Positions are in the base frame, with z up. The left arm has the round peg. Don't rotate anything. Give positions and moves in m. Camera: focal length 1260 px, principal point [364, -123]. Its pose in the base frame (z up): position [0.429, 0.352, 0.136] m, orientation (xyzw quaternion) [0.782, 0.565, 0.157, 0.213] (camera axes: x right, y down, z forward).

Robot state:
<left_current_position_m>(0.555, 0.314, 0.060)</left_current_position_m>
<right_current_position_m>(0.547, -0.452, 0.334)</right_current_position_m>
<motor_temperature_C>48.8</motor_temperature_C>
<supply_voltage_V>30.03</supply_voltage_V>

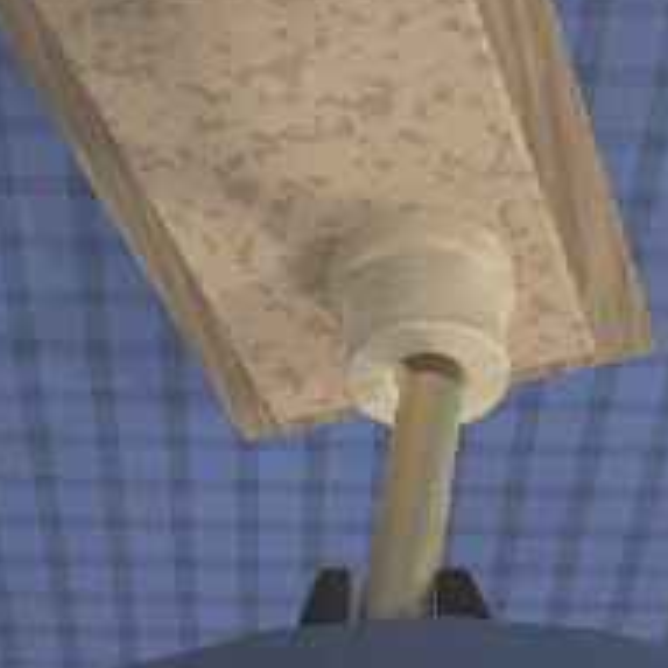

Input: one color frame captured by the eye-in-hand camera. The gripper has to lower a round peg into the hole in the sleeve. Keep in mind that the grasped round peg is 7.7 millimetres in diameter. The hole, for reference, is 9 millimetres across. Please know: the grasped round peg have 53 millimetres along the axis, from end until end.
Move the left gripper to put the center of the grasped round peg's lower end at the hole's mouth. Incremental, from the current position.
(0.004, -0.001, -0.005)
